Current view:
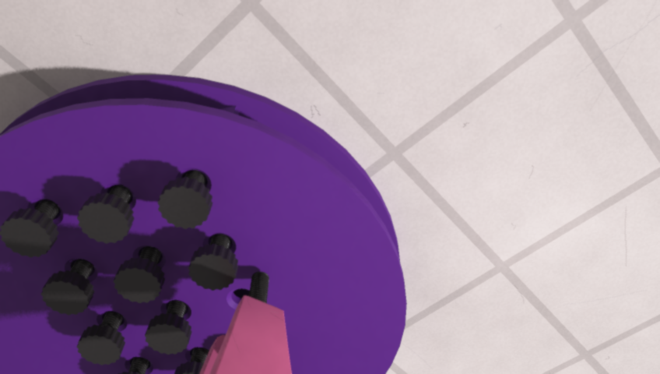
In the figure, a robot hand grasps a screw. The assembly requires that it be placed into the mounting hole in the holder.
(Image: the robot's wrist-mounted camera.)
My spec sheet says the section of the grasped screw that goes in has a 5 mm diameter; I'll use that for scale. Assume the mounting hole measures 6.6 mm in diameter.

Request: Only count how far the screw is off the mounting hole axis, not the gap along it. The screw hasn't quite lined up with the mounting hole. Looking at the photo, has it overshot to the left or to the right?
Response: It has overshot to the right.
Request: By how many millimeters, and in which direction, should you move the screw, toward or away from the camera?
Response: 11.3 mm away from the camera
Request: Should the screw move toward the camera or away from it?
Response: away
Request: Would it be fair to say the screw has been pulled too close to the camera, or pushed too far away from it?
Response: pulled
